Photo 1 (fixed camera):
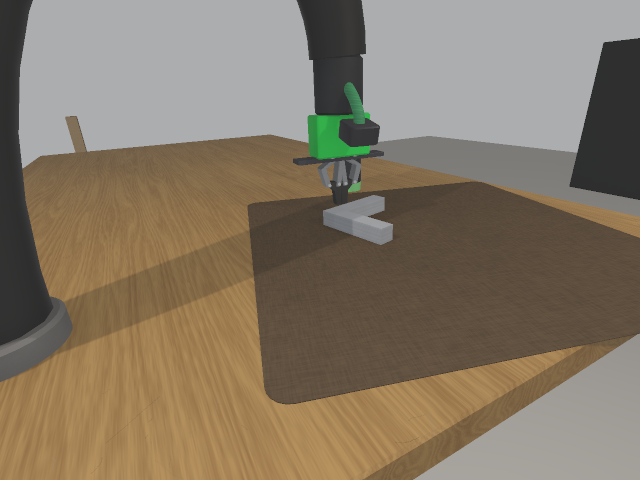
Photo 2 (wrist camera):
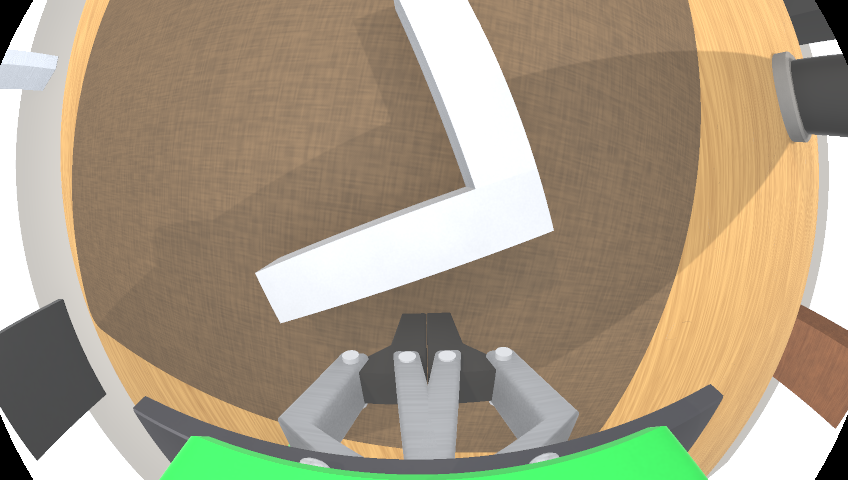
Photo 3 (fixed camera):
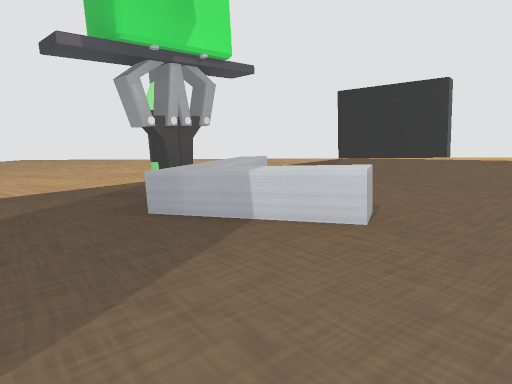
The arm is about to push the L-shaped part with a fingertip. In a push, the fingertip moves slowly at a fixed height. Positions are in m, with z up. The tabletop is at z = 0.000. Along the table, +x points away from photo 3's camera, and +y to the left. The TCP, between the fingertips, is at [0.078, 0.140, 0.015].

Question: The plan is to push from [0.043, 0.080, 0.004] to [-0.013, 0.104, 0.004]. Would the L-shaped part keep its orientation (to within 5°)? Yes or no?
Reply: No
